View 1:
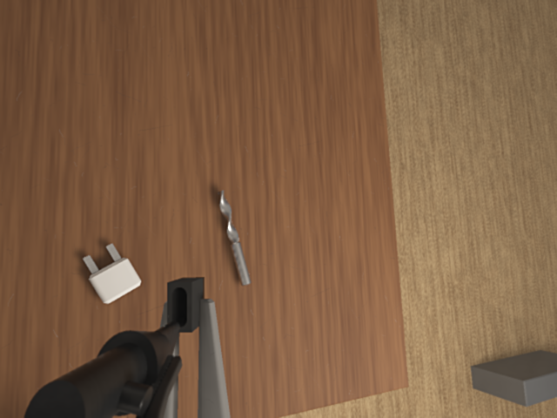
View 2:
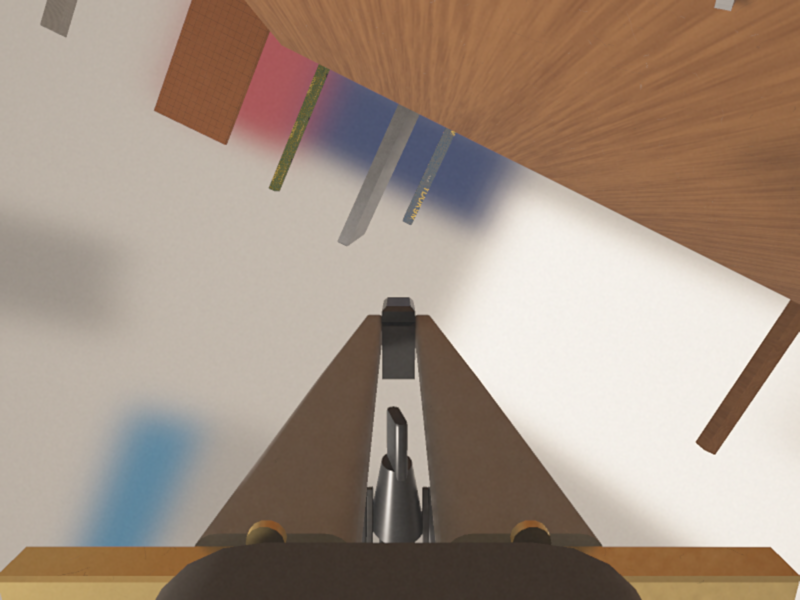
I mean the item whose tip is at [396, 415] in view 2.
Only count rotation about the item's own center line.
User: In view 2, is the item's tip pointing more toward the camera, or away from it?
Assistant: Toward
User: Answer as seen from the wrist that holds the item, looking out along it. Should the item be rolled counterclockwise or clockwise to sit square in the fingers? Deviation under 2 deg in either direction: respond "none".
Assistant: Counterclockwise
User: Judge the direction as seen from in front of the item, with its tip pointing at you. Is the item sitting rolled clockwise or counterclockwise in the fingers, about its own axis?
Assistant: Counterclockwise
